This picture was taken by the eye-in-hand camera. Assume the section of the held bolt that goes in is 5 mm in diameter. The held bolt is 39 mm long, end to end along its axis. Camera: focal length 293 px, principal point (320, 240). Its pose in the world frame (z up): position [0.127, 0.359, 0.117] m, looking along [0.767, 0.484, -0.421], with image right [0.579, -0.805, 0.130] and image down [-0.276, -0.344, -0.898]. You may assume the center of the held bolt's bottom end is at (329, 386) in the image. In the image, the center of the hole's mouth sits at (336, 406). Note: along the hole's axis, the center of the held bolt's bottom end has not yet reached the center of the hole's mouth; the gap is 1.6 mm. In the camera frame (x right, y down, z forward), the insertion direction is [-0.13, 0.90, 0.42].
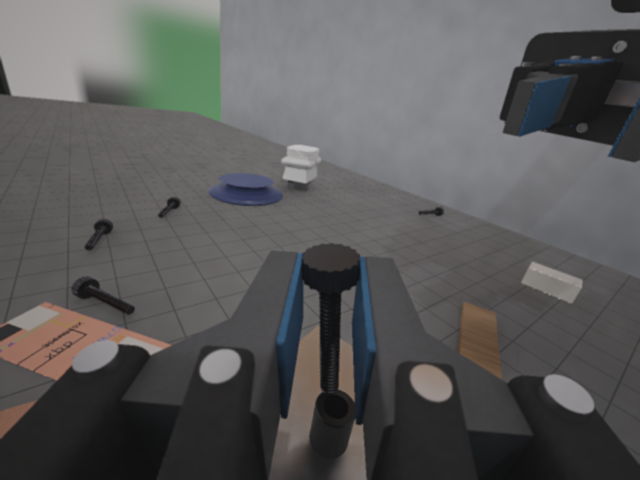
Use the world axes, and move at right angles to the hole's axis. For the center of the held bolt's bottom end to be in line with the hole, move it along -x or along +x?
-x

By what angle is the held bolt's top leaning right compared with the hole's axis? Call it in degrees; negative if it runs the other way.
-8

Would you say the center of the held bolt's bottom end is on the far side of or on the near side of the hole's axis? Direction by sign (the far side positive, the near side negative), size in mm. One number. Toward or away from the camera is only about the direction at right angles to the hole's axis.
3.6

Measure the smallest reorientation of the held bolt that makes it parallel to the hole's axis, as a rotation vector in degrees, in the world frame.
[6, 5, 0]

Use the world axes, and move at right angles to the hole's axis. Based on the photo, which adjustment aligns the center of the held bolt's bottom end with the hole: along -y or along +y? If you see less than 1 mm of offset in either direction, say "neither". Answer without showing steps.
-y

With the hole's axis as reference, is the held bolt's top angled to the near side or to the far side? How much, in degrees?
Near side, 2°

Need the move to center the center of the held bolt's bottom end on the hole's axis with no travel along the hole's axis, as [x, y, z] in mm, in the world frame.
[-2.3, -3.9, 0.0]
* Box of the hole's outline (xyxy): [323, 394, 348, 418]
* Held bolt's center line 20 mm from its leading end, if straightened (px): (341, 327)
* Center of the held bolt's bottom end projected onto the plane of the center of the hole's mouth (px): (328, 391)
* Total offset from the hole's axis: 4.5 mm
